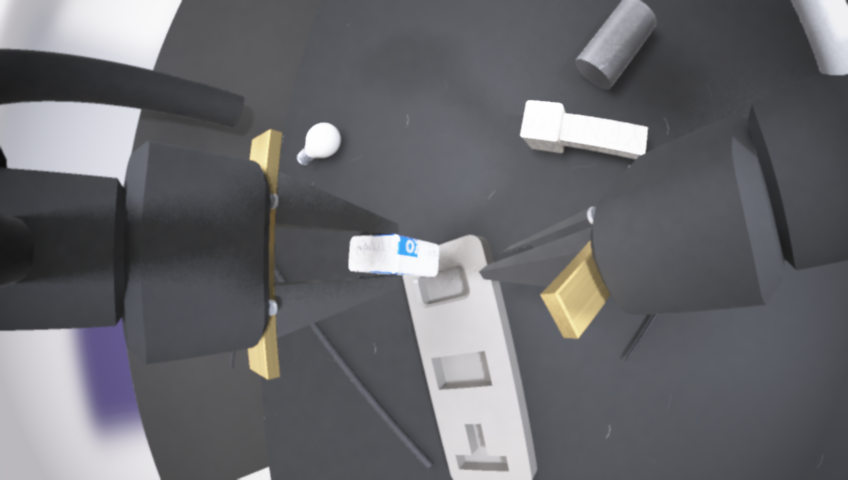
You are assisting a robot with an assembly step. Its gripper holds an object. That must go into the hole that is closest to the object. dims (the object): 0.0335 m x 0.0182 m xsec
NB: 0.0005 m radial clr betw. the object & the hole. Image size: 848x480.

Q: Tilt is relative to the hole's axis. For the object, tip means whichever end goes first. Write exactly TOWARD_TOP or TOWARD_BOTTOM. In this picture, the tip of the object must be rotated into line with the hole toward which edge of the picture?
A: TOWARD_TOP

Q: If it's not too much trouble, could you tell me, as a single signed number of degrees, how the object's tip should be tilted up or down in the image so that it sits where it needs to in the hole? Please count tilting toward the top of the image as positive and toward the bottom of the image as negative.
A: +5.5°

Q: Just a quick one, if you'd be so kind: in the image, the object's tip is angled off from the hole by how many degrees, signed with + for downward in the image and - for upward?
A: +5.5°

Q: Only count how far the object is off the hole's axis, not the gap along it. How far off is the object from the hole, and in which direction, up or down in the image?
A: 16.8 mm up

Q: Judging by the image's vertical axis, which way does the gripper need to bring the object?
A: Down

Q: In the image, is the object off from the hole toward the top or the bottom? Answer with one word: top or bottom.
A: top

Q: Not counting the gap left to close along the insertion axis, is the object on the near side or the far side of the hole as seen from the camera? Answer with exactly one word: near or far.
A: far

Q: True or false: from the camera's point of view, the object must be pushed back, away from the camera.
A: False

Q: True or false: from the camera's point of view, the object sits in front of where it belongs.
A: False

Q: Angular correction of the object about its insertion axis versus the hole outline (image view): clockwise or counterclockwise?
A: counterclockwise

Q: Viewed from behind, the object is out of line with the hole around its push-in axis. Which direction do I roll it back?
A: Counterclockwise
